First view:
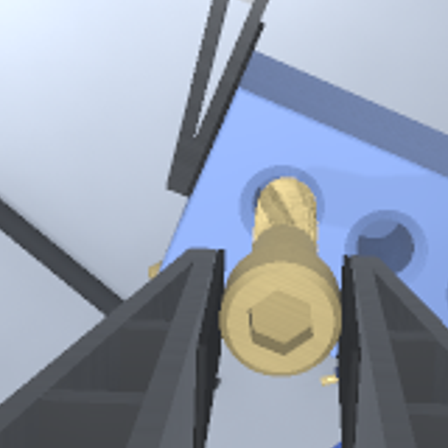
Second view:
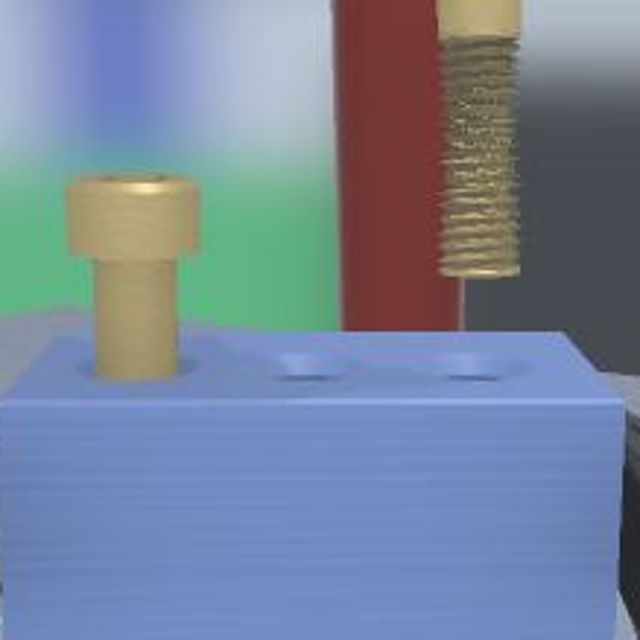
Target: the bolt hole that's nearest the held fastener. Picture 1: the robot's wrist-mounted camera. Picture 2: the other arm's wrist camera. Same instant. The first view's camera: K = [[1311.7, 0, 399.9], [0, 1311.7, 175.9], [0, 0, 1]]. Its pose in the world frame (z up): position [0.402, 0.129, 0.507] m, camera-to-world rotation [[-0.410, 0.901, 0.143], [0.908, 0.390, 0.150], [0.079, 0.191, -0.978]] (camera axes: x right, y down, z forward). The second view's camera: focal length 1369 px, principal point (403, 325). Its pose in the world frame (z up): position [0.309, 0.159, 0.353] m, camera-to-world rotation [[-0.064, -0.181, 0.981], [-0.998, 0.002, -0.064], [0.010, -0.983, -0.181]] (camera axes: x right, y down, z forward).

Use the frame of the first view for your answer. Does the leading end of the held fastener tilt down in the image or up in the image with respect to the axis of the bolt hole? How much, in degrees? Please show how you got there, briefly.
Leading end at (286, 205)
30 mm back along its center line: (283, 277)
If it were straight, that would be at (286, 258)
The difference has a component of 19.0 px down in the image
At about 8.73 px/mm, that's 19.0 / 8.73 = 2.2 mm
Its tail end leans asin(2.2 / 30) = 4° that way, so its leading end points up in the image
=> up, 4 degrees
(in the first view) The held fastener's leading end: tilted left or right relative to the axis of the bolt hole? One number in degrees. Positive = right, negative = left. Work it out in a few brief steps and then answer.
Leading end at (286, 205)
30 mm back along its center line: (283, 277)
If it were straight, that would be at (286, 258)
The difference has a component of 3.6 px left
At about 9.01 px/mm, that's 3.6 / 9.01 = 0.4 mm
Its tail end leans asin(0.4 / 30) = 1° that way, so its leading end points right
=> 1
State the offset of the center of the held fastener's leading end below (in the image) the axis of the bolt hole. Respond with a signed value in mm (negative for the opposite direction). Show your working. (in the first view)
Leading end at (286, 205), bolt hole at (281, 207)
Gap along the axis ≈ 9.5 mm
Pushed straight in, it lands at (287, 192)
Its miss has a component of 14.9 px up in the image
Scale that way ≈ 6.96 px/mm
Offset = 14.9 / 6.96 = 2.1 mm
=> -2.1
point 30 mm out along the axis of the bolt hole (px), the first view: (280, 257)
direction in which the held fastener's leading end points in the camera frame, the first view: [-0.07, -0.25, 0.97]
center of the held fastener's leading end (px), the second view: (479, 274)
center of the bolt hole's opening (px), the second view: (472, 366)
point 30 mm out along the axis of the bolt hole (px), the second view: (480, 53)
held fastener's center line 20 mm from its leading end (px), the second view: (479, 59)
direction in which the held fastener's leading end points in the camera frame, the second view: [0.01, 0.99, 0.13]
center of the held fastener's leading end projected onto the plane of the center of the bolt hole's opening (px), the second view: (477, 371)
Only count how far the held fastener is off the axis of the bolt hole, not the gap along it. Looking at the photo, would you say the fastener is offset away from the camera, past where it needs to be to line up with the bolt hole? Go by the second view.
No
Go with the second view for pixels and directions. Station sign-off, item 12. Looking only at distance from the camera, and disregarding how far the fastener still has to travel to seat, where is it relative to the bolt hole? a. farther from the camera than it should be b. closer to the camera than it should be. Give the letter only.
b
